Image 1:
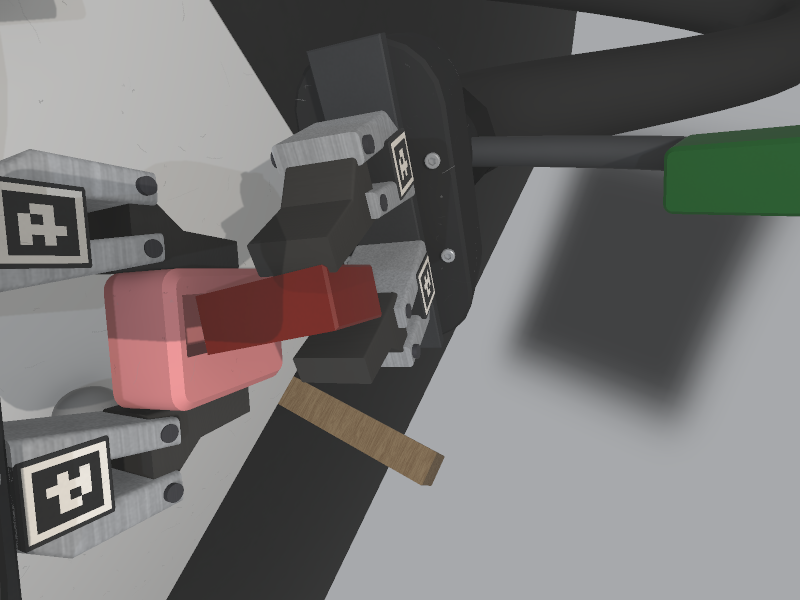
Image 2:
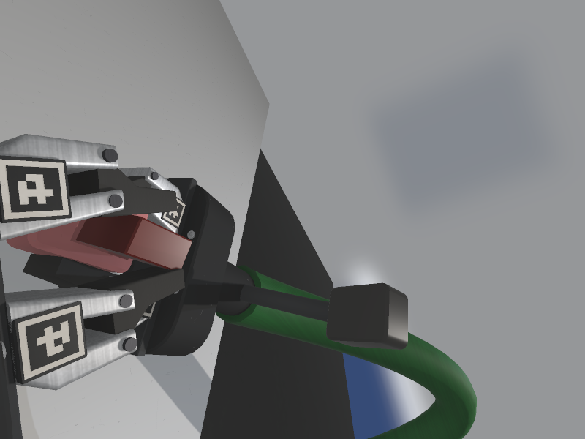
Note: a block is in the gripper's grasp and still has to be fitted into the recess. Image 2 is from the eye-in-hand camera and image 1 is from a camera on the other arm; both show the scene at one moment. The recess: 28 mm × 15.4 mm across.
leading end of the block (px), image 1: (236, 319)
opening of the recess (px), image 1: (224, 320)
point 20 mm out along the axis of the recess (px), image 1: (287, 318)
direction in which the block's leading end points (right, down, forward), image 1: [-0.92, 0.19, 0.33]
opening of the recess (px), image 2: (107, 235)
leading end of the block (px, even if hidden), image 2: (112, 235)
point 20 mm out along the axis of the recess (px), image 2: (135, 234)
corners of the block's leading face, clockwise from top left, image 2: (91, 210), (141, 231), (130, 257), (77, 238)
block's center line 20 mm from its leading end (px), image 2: (138, 241)
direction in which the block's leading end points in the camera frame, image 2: [-0.84, -0.10, 0.53]
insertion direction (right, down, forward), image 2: [-0.87, 0.04, 0.49]
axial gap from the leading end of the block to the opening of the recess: 3.9 mm
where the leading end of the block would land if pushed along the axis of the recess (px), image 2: (107, 235)
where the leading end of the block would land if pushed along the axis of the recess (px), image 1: (224, 320)

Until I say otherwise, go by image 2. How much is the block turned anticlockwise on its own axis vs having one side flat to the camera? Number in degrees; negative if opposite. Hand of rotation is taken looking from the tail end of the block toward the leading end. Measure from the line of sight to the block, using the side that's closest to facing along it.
-7.5

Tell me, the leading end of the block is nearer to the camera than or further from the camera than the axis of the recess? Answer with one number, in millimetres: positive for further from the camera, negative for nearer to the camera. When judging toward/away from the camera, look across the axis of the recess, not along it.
-0.2

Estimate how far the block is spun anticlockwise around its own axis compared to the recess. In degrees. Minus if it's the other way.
0.3

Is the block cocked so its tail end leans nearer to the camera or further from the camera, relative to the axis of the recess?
nearer

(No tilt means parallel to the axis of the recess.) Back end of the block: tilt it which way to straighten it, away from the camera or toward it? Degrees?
Away from the camera, 3.0°

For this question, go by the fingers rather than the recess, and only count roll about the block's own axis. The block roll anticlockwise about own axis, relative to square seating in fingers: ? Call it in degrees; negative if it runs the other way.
-27.9

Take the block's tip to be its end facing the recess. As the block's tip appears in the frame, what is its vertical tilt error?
Tip tilted up
